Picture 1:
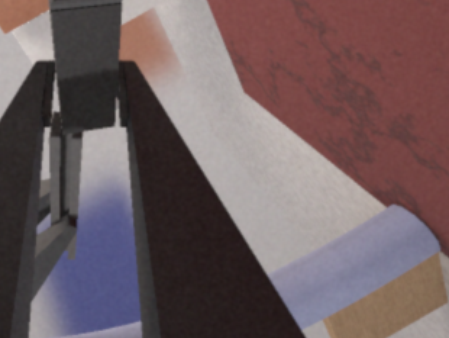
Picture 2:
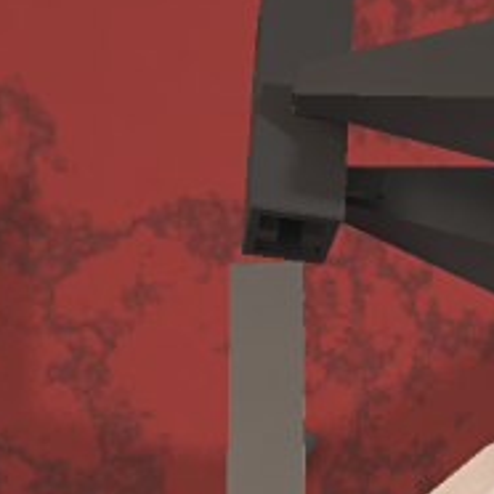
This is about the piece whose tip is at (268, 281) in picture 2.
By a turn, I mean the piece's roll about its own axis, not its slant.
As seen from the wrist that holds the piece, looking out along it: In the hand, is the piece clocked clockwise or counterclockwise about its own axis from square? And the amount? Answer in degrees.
counterclockwise, 4°
